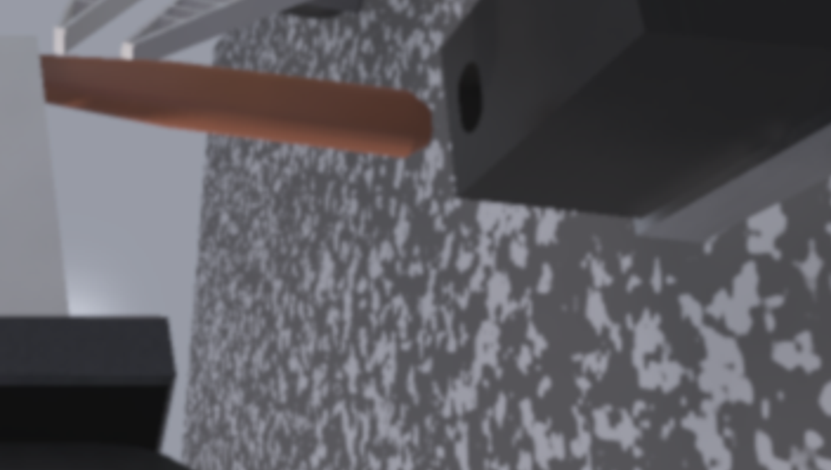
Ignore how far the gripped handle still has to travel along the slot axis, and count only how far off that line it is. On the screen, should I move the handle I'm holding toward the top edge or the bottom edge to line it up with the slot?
top

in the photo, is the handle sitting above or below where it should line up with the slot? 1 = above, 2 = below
2

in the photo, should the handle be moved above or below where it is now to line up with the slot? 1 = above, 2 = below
1

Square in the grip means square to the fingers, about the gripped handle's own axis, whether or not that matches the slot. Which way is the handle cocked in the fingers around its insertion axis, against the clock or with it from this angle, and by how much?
With the clock, 22°

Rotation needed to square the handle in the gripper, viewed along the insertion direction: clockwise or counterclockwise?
Counterclockwise

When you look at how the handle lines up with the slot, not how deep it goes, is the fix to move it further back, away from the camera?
Yes

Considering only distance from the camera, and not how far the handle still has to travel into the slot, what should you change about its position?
Move it farther from the camera
